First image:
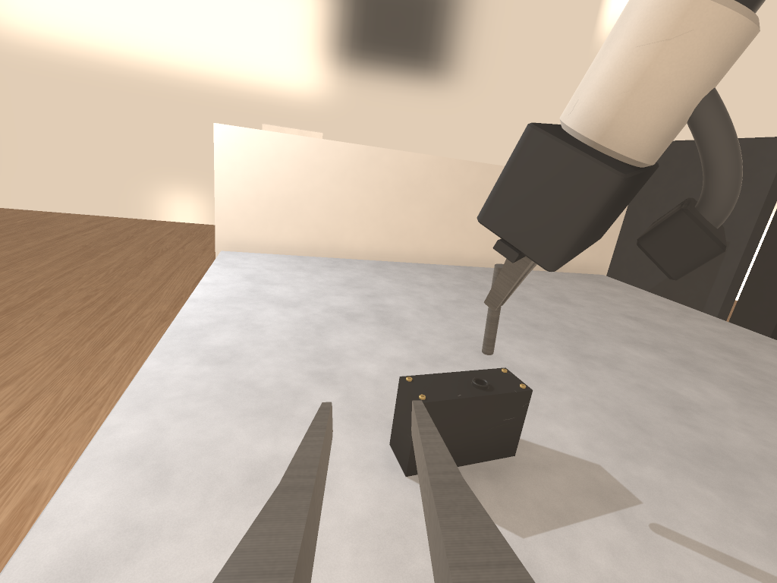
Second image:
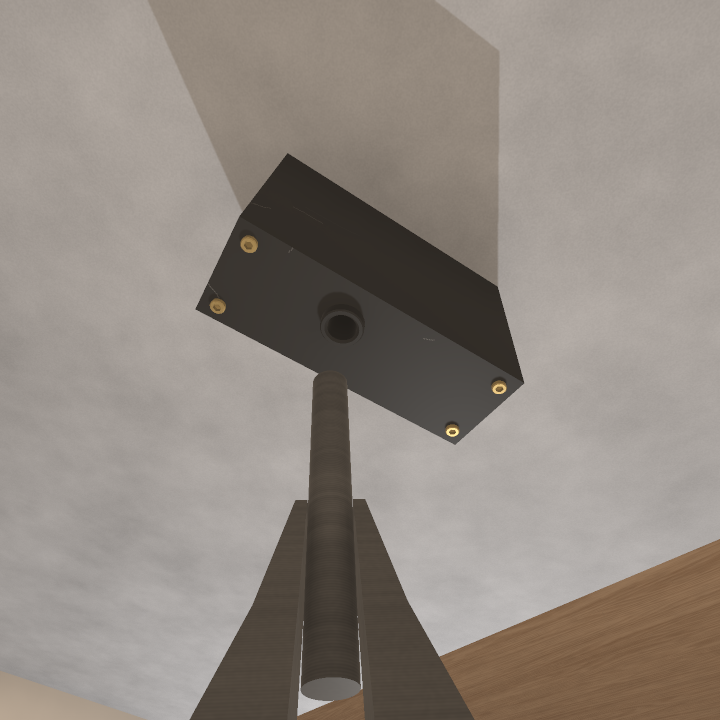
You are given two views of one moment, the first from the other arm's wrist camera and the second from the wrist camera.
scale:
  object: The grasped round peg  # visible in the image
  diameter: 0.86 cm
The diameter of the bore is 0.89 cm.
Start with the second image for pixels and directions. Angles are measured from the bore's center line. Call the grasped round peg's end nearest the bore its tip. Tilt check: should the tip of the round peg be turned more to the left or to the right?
right
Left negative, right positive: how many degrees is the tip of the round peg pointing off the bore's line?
-8°
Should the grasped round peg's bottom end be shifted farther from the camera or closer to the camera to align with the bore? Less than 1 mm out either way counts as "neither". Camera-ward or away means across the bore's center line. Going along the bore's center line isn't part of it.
neither
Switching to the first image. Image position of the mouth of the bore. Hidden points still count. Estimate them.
(481, 381)
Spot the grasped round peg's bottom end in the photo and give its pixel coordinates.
(487, 352)
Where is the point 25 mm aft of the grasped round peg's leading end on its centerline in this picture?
(492, 322)
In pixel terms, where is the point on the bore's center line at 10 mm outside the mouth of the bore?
(483, 369)
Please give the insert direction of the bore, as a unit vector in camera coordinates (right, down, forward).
[-0.13, 0.95, 0.30]
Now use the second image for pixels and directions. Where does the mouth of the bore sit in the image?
(341, 329)
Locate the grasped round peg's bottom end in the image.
(330, 383)
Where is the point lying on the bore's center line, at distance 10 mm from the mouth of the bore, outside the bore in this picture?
(337, 349)
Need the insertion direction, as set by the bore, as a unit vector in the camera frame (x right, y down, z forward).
[0.09, -0.60, 0.80]
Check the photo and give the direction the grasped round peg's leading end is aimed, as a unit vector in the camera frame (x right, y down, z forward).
[-0.04, -0.60, 0.80]
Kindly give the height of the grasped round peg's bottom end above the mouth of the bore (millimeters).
25
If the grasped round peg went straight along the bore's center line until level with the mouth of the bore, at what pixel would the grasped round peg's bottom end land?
(341, 329)
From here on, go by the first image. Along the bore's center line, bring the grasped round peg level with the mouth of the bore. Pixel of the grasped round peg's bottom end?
(481, 381)
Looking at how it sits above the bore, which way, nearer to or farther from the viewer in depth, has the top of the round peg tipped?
Toward the viewer
